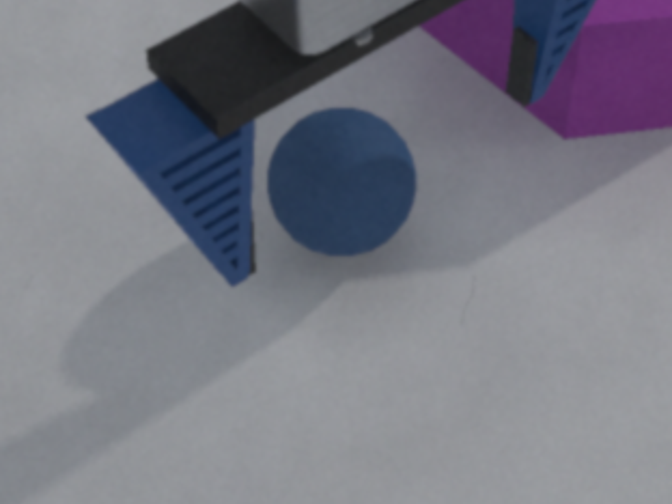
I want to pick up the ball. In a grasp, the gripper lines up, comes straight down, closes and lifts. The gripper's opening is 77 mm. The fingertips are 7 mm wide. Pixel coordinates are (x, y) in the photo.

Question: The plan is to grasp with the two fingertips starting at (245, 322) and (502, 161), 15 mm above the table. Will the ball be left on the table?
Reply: Yes
